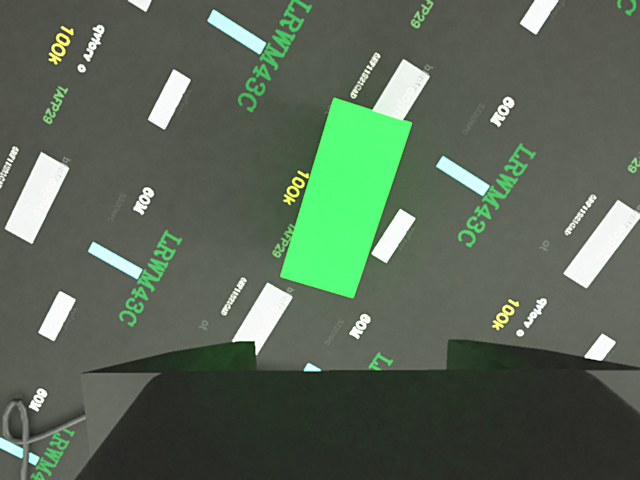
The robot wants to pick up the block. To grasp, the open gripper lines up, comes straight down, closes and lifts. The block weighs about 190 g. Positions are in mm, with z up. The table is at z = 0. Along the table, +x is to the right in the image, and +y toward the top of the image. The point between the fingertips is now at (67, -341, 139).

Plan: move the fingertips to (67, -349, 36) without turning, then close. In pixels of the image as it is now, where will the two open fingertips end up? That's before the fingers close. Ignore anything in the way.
(282, 291) and (395, 290)

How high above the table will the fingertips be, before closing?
36 mm

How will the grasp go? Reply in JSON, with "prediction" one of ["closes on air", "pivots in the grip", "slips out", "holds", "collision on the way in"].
{"prediction": "slips out"}
